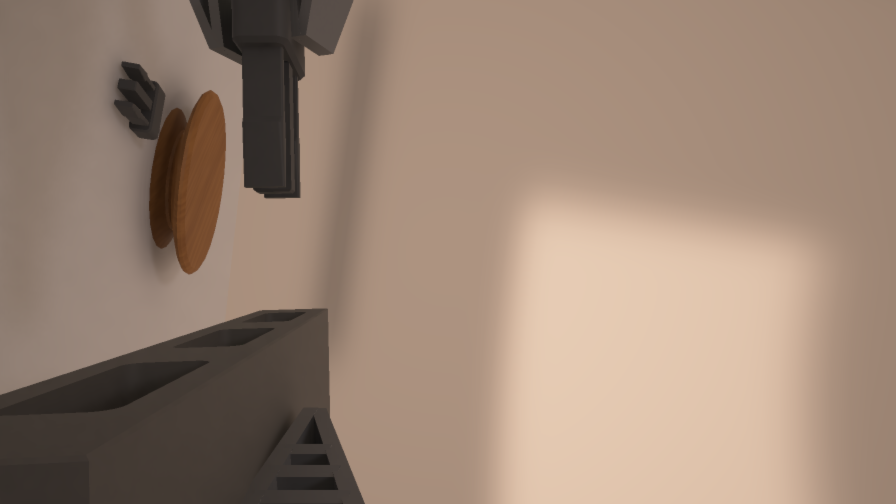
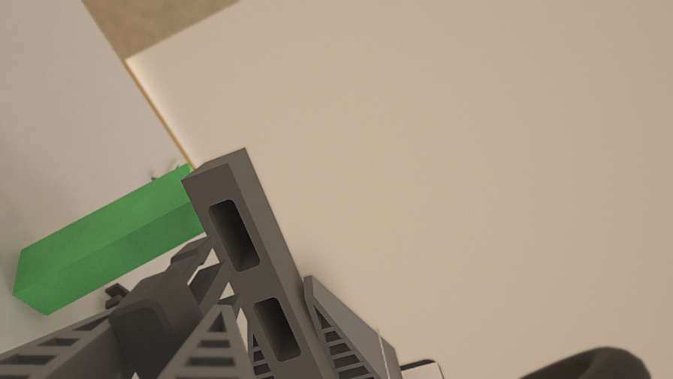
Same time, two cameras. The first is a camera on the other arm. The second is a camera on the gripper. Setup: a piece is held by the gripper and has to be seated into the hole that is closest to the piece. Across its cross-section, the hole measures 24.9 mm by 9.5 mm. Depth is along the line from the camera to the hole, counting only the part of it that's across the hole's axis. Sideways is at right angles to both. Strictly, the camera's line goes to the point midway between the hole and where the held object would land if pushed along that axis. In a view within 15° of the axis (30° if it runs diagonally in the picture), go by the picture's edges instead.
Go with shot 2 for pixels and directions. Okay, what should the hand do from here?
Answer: It's lined up and straight, so push it straight in.
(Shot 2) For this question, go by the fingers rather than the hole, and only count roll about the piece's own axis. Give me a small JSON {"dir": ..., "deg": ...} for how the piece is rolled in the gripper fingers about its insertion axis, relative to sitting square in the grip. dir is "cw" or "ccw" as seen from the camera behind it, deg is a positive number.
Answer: {"dir": "ccw", "deg": 21}
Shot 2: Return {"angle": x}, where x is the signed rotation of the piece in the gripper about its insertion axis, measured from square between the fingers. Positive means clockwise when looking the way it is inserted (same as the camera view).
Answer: {"angle": -21}
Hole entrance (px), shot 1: [276, 316]
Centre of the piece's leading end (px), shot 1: [274, 192]
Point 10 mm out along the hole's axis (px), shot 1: [275, 270]
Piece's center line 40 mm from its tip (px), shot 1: [271, 7]
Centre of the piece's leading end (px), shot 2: [215, 271]
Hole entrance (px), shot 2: [234, 236]
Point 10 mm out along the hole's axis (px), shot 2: [227, 247]
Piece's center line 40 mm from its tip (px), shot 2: [165, 359]
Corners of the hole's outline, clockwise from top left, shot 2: [205, 207], [232, 197], [262, 264], [236, 273]
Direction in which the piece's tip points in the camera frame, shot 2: [0.00, -0.26, 0.97]
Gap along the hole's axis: 26.5 mm
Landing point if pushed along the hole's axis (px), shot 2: [235, 237]
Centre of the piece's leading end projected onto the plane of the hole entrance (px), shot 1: [276, 316]
